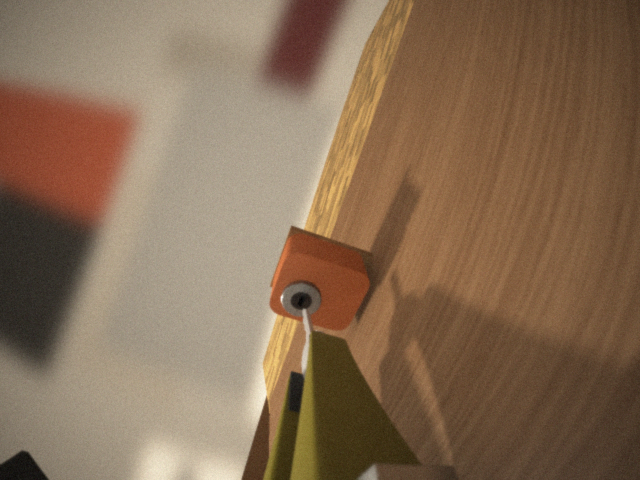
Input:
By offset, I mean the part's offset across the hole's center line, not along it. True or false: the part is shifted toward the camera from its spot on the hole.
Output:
False
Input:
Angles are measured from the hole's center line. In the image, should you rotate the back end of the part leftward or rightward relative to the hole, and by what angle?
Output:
Leftward, 8°
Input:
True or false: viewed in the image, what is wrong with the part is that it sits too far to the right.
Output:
True
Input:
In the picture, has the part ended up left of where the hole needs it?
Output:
No
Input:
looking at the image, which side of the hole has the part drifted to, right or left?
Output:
right
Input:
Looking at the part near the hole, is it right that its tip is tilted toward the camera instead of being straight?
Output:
Yes
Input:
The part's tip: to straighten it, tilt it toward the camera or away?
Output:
Away, by 4°.
